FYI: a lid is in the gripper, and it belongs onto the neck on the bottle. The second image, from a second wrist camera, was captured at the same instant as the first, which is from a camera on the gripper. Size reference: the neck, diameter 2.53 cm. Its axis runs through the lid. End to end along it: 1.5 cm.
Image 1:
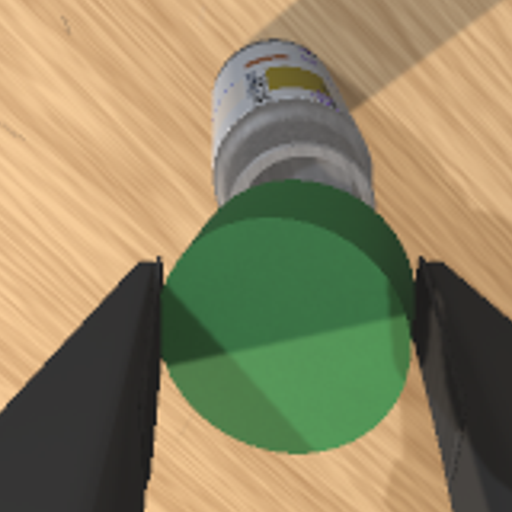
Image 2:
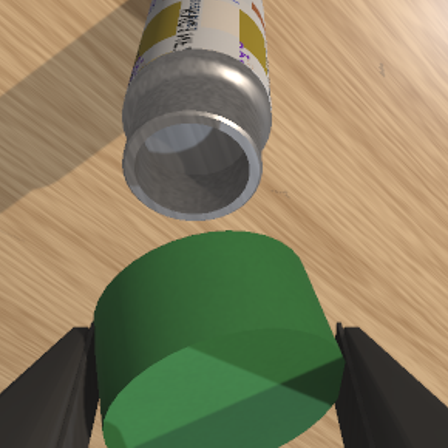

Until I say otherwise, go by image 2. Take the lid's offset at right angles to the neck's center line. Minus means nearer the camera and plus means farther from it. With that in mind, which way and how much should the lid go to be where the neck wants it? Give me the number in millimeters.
-1.4 mm
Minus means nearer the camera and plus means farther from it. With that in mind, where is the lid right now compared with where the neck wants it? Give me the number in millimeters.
+1.4 mm
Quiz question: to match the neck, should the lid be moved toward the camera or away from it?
Toward it
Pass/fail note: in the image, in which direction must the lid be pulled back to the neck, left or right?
Left
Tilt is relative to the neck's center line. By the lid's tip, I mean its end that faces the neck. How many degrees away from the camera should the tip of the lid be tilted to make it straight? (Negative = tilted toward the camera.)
3°
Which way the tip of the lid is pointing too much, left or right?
It points too much to the left.
